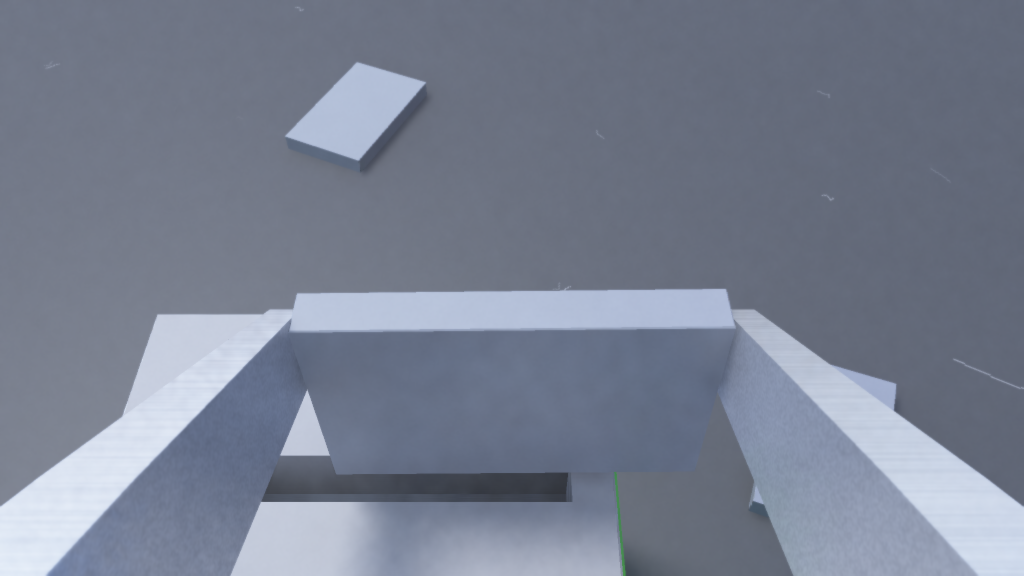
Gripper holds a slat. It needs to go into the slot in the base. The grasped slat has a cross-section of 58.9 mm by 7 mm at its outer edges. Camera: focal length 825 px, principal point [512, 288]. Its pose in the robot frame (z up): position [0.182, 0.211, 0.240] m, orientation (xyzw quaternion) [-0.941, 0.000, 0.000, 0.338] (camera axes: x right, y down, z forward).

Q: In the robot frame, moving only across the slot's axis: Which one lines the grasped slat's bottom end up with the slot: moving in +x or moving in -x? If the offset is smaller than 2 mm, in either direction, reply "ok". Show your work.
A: Move right ≈ -20.8 mm, along [0.99, 0.15, 0.00]
Move away from the camera ≈ 0.8 mm, along [-0.15, 0.99, 0.00]
x: -20.8 × 0.99 + 0.8 × -0.15 = -20.7 mm
Answer: -x
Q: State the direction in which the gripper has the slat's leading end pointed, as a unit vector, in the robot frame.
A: [0.02, -0.05, -1.00]
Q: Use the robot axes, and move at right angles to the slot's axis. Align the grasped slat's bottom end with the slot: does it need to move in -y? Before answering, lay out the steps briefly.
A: Move right ≈ -20.8 mm, along [0.99, 0.15, 0.00]
Move away from the camera ≈ 0.8 mm, along [-0.15, 0.99, 0.00]
y: -20.8 × 0.15 + 0.8 × 0.99 = -2.3 mm
Answer: Yes
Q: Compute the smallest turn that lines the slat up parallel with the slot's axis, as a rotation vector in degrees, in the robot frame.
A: [3, 1, 0]
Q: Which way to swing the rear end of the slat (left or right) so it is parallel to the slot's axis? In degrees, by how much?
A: 0°
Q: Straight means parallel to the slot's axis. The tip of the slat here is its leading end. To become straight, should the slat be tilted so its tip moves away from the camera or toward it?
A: It should be tilted so its tip moves away from the camera.
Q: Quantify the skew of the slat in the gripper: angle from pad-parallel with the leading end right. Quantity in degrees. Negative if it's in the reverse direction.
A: 1
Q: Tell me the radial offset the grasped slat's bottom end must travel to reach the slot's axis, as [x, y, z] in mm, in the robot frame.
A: [-20.7, -2.3, 0.0]
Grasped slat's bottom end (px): [514, 455]
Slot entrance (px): [392, 478]
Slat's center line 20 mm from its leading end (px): [513, 385]
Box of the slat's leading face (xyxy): [336, 435, 694, 474]
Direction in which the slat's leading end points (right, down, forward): [0.02, 0.67, 0.74]
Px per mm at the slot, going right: 6.0
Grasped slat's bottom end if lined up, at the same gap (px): [390, 467]
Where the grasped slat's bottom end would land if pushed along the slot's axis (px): [514, 465]
